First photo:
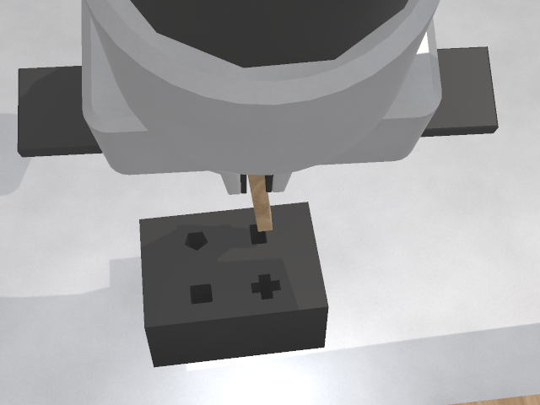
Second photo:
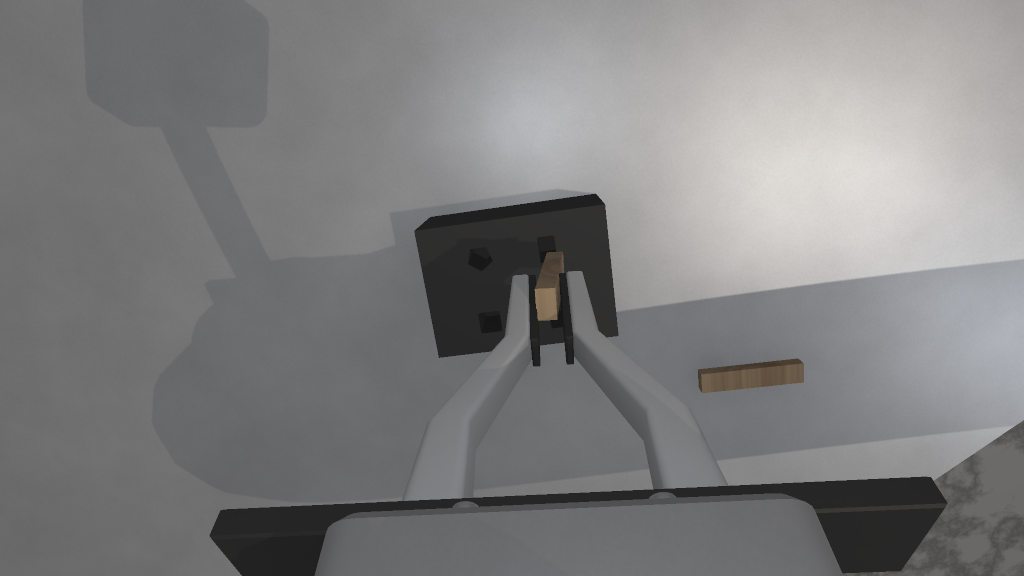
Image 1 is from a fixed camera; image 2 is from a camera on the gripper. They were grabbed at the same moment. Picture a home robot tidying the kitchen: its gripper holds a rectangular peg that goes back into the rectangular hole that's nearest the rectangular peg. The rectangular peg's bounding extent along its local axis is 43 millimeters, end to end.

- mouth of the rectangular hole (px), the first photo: (258, 233)
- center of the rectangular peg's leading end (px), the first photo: (264, 221)
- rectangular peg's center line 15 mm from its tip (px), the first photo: (260, 198)
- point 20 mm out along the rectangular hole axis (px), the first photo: (257, 203)
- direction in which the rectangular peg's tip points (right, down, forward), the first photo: [0.09, 0.59, 0.80]
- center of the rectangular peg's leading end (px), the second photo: (555, 264)
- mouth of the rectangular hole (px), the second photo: (547, 249)
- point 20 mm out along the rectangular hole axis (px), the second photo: (548, 262)
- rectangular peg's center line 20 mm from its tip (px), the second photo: (551, 280)
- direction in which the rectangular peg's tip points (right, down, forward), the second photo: [0.13, -0.29, 0.95]
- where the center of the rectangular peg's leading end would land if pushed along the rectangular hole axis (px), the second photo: (554, 256)
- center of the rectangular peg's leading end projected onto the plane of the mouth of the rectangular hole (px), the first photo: (264, 239)

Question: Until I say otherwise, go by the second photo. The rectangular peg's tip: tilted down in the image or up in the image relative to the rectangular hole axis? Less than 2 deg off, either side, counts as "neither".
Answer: neither

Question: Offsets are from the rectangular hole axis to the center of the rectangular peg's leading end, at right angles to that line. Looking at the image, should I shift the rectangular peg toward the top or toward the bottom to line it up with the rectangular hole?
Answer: Shift it toward the top of the image.

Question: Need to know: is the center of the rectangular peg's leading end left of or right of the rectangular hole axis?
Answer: right

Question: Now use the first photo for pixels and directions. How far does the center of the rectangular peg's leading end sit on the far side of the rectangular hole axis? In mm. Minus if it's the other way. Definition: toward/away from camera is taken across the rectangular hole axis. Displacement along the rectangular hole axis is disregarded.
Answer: -3

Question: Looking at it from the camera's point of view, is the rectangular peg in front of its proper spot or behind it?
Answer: front
